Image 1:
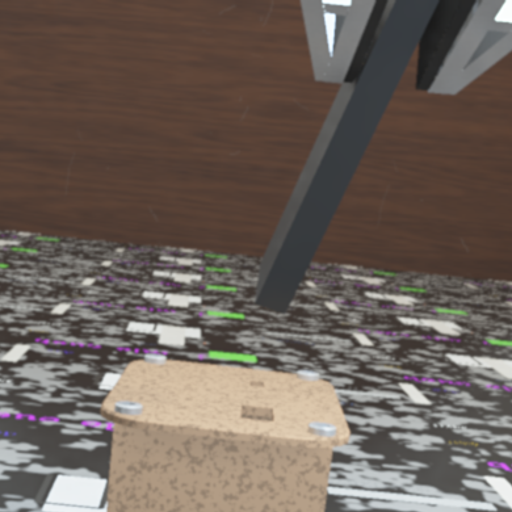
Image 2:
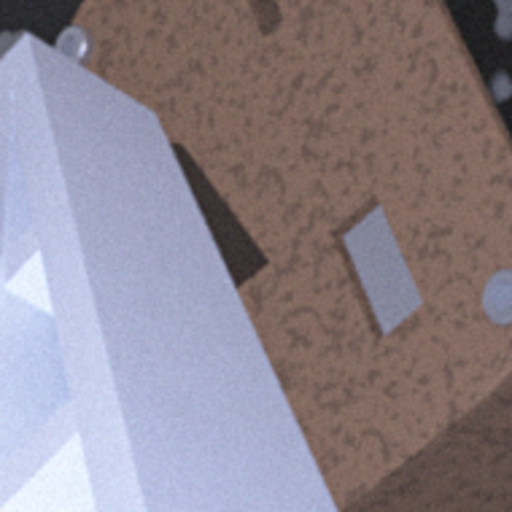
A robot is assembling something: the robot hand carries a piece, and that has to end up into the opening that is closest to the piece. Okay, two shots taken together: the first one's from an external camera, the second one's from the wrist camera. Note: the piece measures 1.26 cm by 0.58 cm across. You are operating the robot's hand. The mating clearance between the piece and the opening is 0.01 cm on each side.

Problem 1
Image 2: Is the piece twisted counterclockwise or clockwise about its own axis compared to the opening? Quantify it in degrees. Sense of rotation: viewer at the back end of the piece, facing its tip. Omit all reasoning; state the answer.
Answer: 3 deg counterclockwise
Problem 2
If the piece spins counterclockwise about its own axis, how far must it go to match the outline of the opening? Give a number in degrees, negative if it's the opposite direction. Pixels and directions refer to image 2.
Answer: -3
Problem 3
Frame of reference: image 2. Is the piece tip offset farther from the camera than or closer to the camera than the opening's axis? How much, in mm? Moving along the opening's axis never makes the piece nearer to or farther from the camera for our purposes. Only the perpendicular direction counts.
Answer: 1.6 mm closer
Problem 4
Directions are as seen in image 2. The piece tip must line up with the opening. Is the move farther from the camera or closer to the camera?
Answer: Farther
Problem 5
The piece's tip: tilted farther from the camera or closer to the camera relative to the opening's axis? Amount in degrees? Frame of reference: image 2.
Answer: 32 deg farther
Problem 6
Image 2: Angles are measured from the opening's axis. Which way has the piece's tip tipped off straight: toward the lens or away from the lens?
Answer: Away from the lens, by 32°.
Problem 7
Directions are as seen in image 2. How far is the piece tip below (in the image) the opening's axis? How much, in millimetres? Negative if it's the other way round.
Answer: 1.4
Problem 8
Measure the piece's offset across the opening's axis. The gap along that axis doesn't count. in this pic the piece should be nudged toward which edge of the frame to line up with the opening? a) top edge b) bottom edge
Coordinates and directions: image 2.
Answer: a
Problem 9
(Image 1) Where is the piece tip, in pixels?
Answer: (271, 290)
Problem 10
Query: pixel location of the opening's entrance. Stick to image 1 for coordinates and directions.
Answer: (257, 413)
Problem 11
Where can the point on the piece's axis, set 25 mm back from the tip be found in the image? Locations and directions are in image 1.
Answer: (326, 174)
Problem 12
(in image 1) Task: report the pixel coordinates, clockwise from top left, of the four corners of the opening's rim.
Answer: (241, 405), (272, 408), (273, 421), (240, 418)
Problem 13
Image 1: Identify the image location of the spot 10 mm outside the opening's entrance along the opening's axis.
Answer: (263, 360)
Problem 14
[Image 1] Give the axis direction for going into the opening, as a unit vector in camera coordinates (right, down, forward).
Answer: [-0.10, 0.97, 0.24]
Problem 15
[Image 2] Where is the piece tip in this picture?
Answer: (200, 223)
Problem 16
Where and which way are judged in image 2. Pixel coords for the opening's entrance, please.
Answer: (375, 267)
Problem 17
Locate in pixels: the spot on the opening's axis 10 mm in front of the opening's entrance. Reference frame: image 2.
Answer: (299, 240)
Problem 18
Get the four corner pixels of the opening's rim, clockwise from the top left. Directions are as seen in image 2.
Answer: (330, 232), (374, 193), (423, 303), (376, 342)
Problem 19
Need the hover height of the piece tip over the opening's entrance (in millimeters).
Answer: 23.0
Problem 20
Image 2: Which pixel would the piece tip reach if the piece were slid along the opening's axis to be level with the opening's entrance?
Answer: (382, 286)
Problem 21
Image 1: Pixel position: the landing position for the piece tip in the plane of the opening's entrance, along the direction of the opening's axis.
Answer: (256, 415)
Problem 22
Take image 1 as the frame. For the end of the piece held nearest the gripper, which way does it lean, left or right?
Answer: right
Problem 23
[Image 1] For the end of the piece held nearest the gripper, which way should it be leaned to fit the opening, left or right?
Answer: left
